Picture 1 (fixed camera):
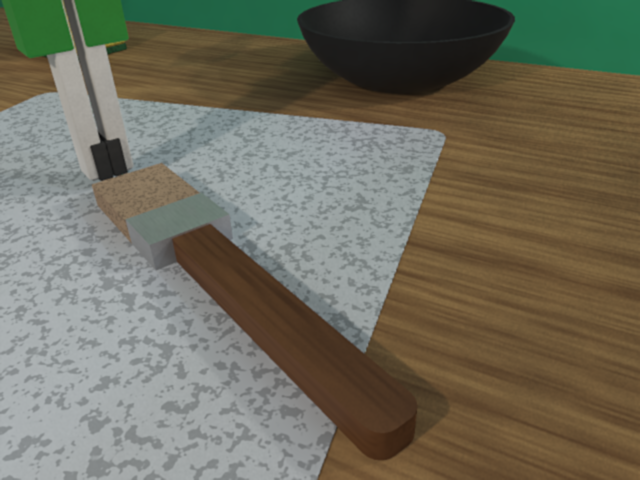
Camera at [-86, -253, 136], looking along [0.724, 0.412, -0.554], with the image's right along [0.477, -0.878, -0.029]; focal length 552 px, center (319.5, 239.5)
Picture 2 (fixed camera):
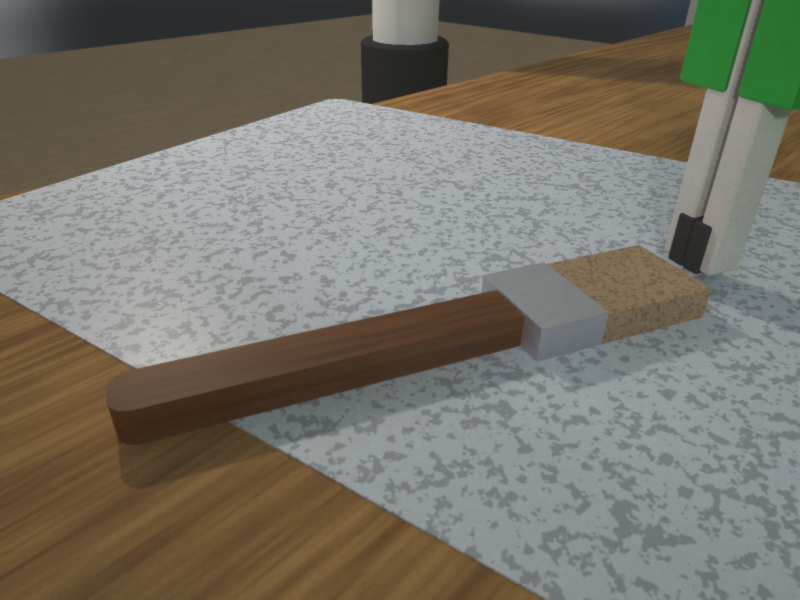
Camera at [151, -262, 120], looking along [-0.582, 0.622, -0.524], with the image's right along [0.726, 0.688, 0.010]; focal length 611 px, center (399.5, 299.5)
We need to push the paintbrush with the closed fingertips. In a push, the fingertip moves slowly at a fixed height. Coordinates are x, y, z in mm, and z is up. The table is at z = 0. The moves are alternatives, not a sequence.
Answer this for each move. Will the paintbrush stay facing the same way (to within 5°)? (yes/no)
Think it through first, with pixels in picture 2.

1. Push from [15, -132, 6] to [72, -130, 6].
Center of mass: [481, 323]
Path: [370, 296] to [507, 361]
Looking along the push, its line passes 11 mm right of the center of mass.
Pushing on the right turns it counterclockwise.
Answer: no

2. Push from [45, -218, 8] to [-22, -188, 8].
Center of mass: [481, 323]
Path: [203, 464] to [174, 312]
Looking along the push, its line passes 94 mm left of the center of mass.
Pushing on the left turns it clockwise.
Answer: no

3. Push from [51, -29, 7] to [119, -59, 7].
Center of mass: [481, 323]
Path: [602, 234] to [747, 324]
Looking along the push, its line passes 81 mm left of the center of mass.
Pushing on the left turns it clockwise.
Answer: no

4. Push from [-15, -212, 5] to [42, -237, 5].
Center of mass: [481, 323]
Path: [117, 361] to [123, 514]
Looking along the push, its line passes 113 mm right of the center of mass.
Pushing on the right turns it counterclockwise.
Answer: no

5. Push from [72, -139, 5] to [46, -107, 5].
Center of mass: [481, 323]
Path: [487, 375] to [482, 303]
Looking along the push, its line passes 1 mm right of the center of mass.
That leaves almost no lever to turn it.
Answer: yes

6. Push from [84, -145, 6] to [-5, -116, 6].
Center of mass: [481, 323]
Path: [507, 403] to [364, 262]
Looking along the push, its line passes 16 mm left of the center of mass.
Pushing on the left turns it clockwise.
Answer: no

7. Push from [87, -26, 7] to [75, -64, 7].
Center of mass: [481, 323]
Path: [688, 260] to [615, 284]
Looking along the push, its line passes 3 mm left of the center of mass.
That leaves almost no lever to turn it.
Answer: yes

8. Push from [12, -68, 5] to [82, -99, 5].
Center of mass: [481, 323]
Path: [473, 239] to [584, 334]
Looking along the push, its line passes 30 mm left of the center of mass.
Pushing on the left turns it clockwise.
Answer: no
